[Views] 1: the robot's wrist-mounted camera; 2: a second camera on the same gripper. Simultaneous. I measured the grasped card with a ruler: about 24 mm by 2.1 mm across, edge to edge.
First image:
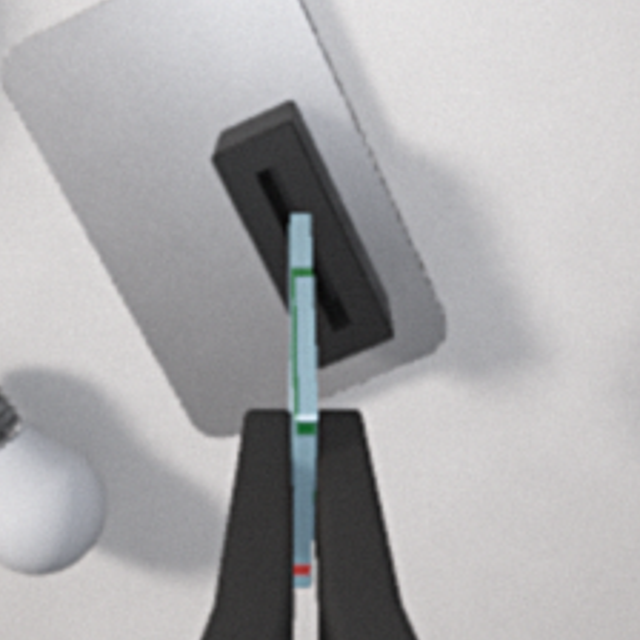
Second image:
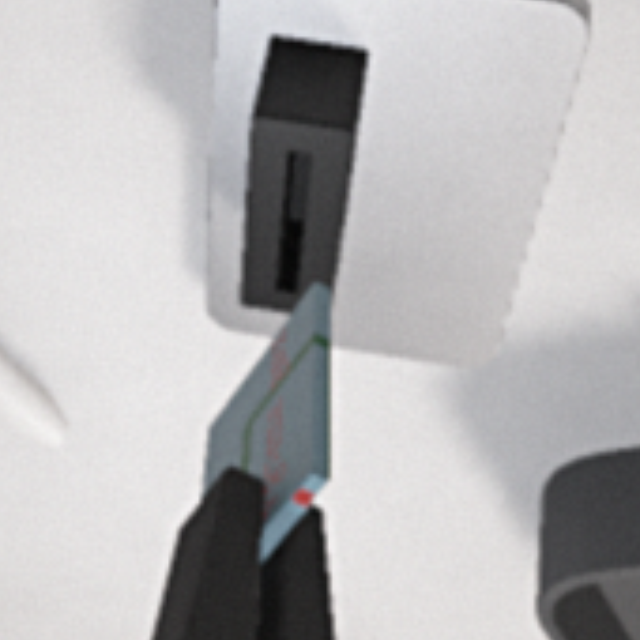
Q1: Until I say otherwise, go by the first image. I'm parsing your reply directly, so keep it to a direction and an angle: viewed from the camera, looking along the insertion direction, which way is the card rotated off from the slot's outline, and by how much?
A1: clockwise 26°
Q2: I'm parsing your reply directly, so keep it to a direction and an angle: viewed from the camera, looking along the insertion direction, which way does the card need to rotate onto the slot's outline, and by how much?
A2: counterclockwise 26°
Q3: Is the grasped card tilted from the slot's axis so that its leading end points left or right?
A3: Left
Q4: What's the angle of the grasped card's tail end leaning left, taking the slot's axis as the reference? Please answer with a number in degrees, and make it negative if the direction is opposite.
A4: -2
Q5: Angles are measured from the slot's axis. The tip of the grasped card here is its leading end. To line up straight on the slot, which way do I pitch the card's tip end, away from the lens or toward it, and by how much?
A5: Away from the lens, 17°
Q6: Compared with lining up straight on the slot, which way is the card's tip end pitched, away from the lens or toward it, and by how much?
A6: Toward the lens, 17°
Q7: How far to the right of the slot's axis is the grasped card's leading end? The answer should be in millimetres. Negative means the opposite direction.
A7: -1
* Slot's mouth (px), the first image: (304, 250)
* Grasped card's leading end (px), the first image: (298, 298)
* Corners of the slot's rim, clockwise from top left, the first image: (254, 173), (274, 164), (353, 324), (333, 332)
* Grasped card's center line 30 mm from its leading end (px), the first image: (303, 493)
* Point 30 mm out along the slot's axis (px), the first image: (301, 341)
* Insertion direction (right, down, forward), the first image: [0.01, -0.34, 0.94]
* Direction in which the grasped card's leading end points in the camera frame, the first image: [-0.02, -0.60, 0.80]
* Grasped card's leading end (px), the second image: (267, 360)
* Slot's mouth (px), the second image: (292, 226)
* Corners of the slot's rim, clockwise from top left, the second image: (287, 149), (313, 153), (297, 294), (274, 291)
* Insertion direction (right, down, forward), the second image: [0.14, -0.80, 0.59]
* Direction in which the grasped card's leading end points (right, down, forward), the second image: [0.02, -0.62, 0.79]
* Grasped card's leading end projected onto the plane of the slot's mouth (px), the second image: (292, 232)
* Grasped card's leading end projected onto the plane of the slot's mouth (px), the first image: (301, 243)
